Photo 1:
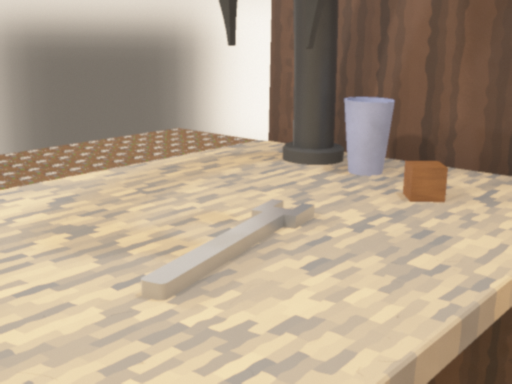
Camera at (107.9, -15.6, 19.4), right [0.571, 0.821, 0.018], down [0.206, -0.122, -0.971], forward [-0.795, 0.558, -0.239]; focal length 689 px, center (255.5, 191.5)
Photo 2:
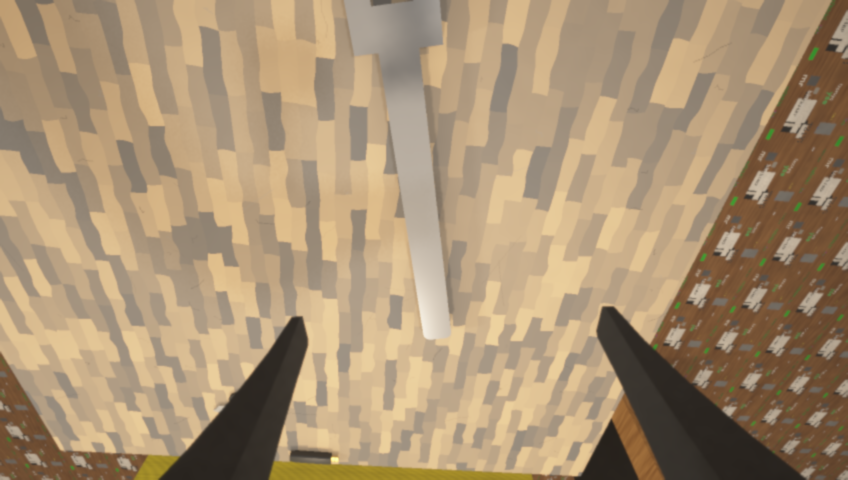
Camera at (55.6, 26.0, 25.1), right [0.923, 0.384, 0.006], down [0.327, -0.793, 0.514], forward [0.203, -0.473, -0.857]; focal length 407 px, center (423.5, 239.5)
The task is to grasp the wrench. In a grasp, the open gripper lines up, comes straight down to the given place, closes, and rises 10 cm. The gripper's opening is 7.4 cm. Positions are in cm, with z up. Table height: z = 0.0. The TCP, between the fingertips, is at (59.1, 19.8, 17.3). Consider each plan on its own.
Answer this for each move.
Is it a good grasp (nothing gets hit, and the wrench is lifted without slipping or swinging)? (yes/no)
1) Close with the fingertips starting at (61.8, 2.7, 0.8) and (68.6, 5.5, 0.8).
no
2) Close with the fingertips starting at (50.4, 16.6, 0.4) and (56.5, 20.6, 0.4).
no
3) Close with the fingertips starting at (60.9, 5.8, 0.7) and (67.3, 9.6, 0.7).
no
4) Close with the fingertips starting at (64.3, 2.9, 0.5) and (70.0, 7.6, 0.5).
no
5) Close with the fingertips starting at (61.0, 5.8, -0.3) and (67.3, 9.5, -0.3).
no
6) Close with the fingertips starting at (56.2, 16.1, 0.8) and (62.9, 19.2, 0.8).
yes
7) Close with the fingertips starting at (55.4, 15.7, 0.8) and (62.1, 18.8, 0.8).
yes
